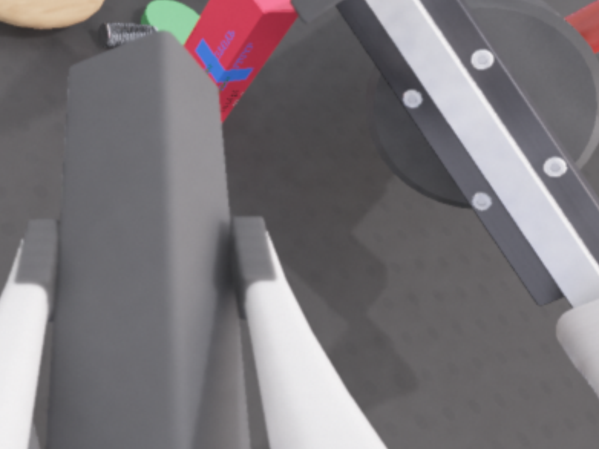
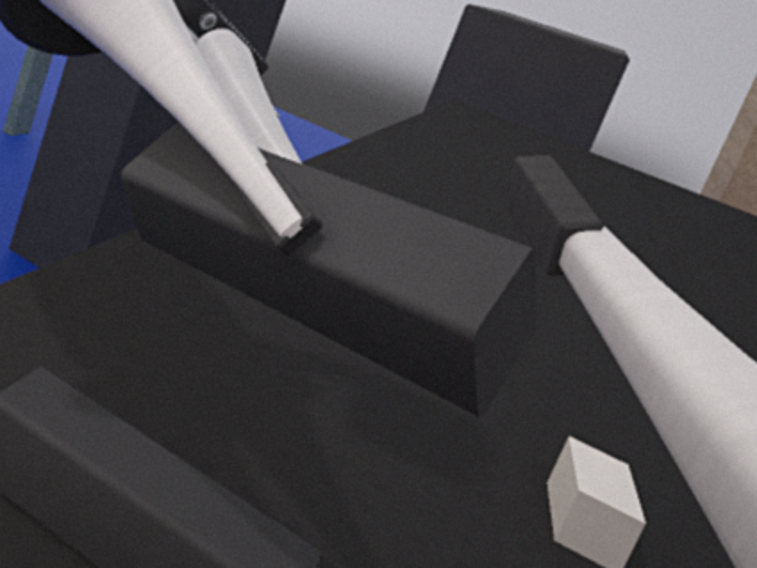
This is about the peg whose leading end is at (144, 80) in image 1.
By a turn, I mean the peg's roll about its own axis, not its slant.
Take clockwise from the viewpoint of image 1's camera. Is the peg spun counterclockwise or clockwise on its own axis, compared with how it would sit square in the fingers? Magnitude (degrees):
Counterclockwise, 30 degrees
